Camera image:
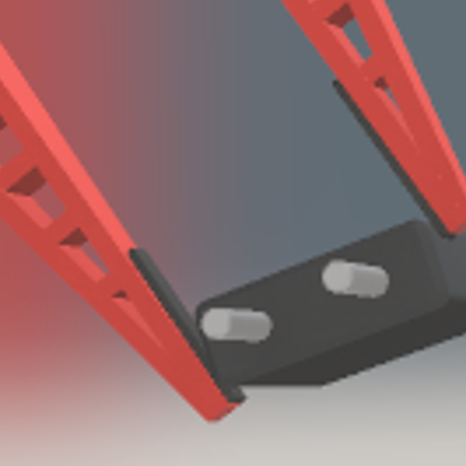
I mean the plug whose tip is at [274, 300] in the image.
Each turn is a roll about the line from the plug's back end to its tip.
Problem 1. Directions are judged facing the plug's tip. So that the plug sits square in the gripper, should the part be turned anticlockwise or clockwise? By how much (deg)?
anticlockwise, 17°

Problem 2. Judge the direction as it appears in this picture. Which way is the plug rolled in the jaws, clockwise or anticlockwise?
clockwise

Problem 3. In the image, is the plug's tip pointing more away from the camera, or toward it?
toward
